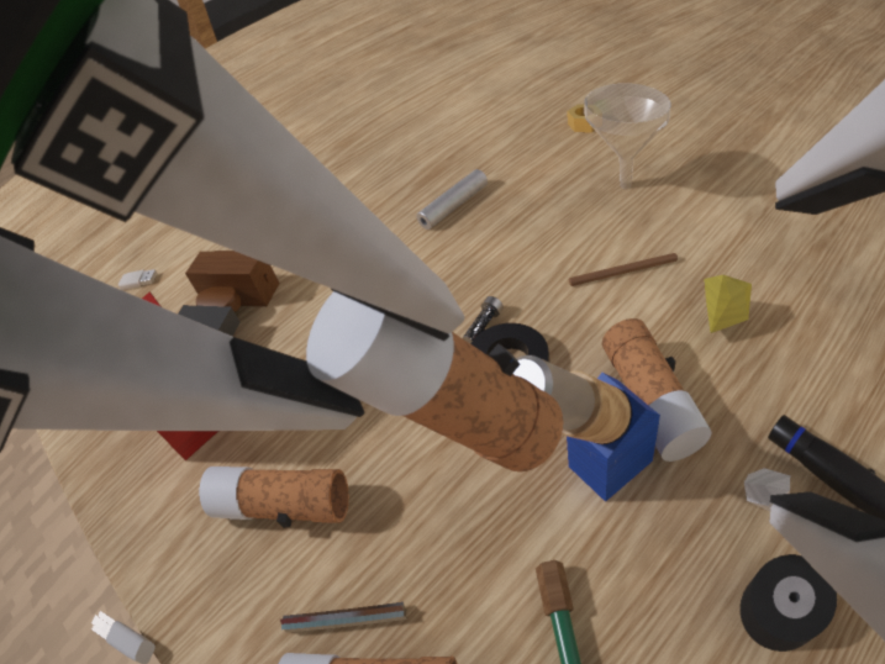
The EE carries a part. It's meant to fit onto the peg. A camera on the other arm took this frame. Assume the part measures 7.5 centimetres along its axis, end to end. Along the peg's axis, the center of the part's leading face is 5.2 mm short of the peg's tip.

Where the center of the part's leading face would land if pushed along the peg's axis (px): (535, 432)
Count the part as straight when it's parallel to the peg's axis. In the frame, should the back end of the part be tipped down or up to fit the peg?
down
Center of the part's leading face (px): (526, 430)
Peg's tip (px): (521, 385)
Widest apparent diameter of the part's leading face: 85 px
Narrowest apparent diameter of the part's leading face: 66 px
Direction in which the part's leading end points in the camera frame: [0.53, 0.39, 0.75]
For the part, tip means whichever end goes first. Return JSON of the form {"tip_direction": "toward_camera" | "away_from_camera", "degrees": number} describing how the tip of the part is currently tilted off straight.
{"tip_direction": "toward_camera", "degrees": 8}
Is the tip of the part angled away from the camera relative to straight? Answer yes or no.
no
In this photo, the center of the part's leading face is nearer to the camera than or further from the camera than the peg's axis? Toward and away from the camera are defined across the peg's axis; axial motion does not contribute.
Nearer
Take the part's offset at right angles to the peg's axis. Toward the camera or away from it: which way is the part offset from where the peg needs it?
Toward
